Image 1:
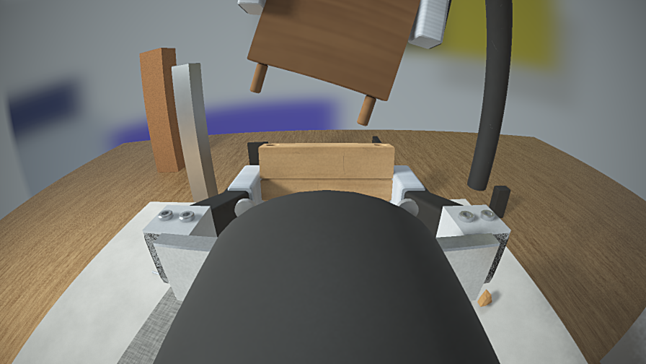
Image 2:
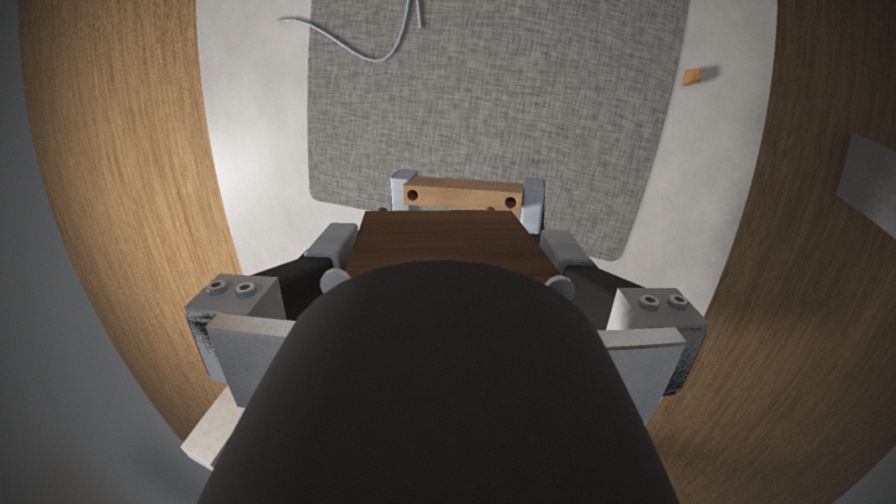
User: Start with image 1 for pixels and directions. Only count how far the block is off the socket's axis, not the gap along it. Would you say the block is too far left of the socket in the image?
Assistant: Yes
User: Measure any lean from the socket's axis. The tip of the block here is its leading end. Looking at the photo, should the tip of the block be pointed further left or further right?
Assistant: It should be pointed further right.
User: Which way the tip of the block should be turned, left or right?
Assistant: It should be turned to the right.
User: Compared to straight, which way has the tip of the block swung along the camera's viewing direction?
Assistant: Away from the camera
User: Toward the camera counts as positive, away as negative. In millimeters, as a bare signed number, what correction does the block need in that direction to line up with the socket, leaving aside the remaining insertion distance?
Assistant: -2.4
